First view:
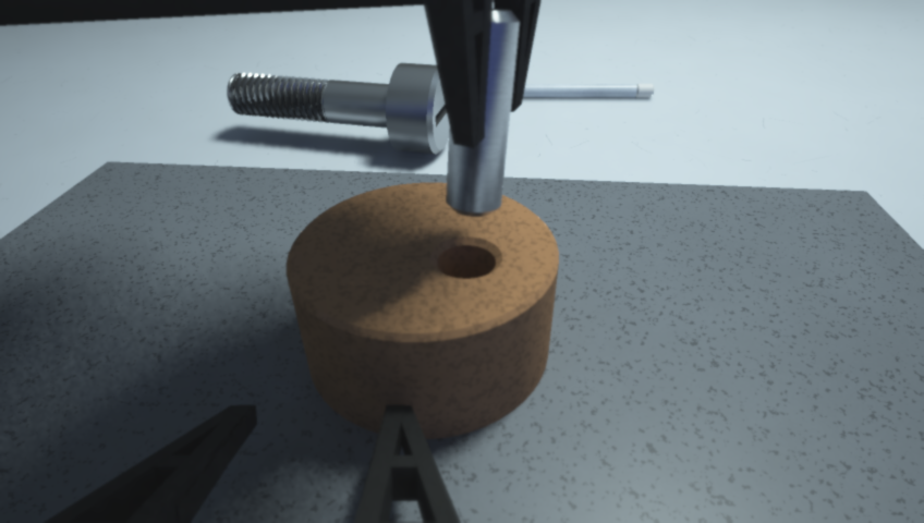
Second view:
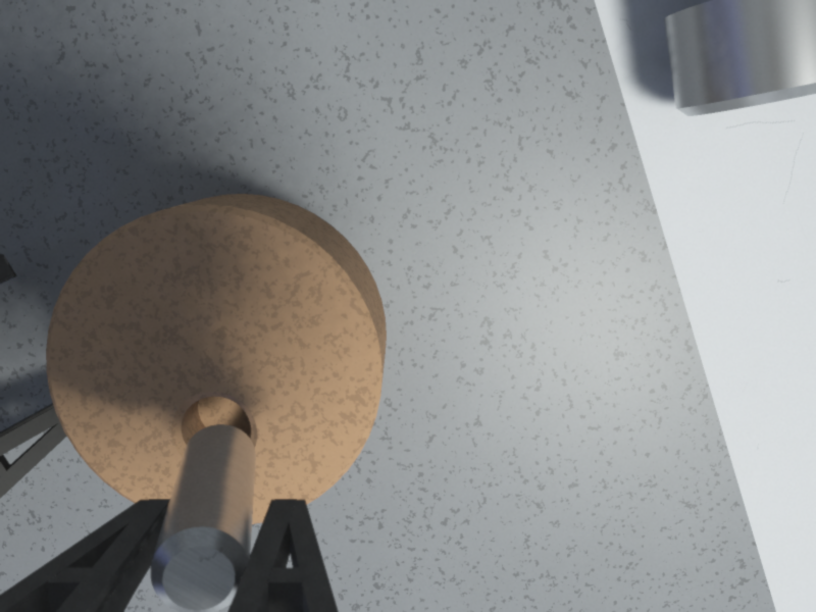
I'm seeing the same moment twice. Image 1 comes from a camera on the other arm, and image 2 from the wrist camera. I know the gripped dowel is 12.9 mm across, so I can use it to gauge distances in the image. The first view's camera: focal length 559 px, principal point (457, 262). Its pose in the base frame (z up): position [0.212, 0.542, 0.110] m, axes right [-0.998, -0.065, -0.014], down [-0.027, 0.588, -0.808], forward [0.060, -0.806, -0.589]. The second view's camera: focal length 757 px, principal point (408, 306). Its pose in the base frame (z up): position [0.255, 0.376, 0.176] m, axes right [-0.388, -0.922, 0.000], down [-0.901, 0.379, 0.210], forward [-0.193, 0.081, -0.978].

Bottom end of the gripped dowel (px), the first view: (472, 209)
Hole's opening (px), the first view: (466, 256)
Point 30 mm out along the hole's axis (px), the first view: (465, 138)
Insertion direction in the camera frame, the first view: [0.01, 0.81, 0.59]
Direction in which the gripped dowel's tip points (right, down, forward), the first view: [-0.06, 0.89, 0.45]
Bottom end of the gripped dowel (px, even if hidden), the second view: (220, 453)
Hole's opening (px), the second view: (214, 432)
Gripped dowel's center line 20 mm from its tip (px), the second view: (212, 502)
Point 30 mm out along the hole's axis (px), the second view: (168, 501)
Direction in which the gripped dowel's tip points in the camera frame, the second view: [-0.17, -0.20, 0.96]
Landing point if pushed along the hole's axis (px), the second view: (234, 431)
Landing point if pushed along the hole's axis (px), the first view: (472, 248)
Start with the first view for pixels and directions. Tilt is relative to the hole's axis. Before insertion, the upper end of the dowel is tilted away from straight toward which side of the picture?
Right
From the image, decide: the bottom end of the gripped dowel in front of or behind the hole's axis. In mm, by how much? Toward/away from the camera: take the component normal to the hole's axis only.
3.6 mm behind
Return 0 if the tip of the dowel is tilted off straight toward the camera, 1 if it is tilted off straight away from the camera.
0
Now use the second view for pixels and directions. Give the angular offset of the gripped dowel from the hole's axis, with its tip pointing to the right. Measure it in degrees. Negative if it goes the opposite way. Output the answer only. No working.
-10
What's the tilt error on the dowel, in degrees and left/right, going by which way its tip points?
10° left
